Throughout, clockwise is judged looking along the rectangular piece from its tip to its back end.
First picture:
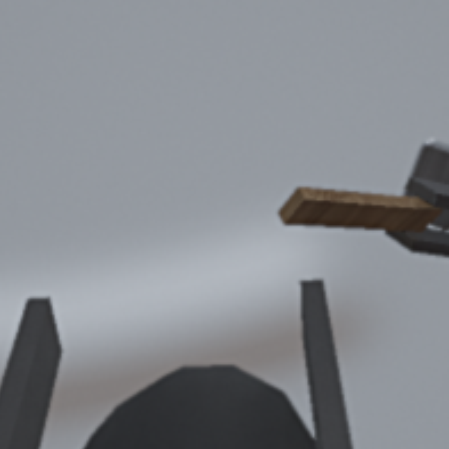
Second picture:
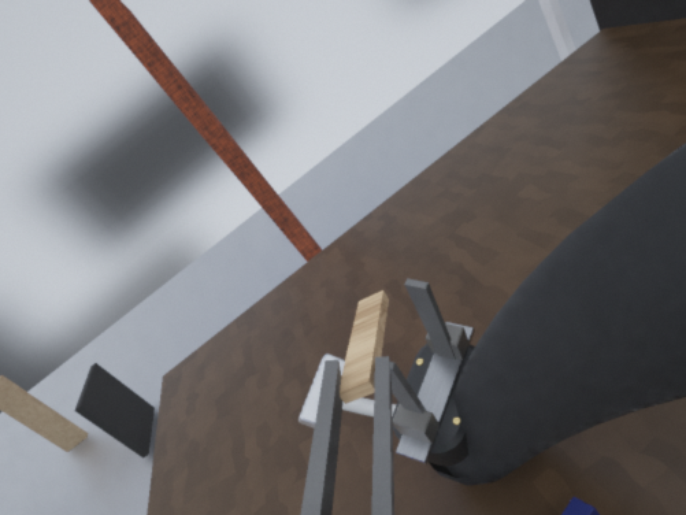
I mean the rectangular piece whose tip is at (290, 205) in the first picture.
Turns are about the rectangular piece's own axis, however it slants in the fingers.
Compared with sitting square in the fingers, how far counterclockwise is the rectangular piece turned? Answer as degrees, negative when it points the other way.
-25
